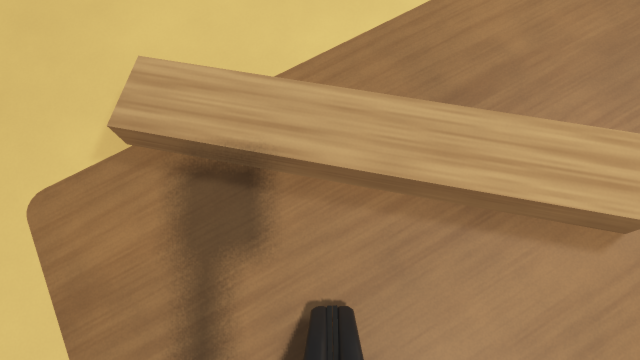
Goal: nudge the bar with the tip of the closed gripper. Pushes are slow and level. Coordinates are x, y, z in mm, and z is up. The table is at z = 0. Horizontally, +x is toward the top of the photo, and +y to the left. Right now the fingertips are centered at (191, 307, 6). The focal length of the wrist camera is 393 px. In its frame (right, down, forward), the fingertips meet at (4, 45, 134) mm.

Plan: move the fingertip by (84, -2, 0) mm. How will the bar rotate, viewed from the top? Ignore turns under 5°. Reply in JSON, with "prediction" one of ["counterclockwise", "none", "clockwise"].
{"prediction": "clockwise"}

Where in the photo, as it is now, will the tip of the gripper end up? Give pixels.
(335, 99)

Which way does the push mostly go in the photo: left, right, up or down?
up

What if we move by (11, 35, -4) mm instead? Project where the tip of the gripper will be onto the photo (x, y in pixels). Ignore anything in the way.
(234, 281)

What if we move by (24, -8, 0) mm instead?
(354, 242)
